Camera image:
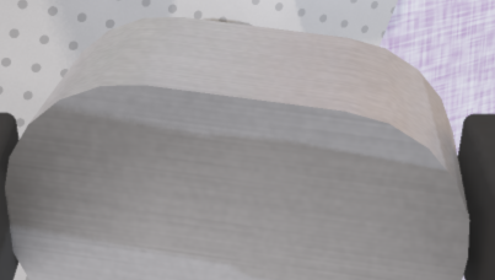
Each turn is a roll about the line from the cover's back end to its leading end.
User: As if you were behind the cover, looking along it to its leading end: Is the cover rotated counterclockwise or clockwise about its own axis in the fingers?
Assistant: clockwise

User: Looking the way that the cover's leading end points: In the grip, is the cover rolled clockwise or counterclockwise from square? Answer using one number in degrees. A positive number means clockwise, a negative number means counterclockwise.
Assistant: 5

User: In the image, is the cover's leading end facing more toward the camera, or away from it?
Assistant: away
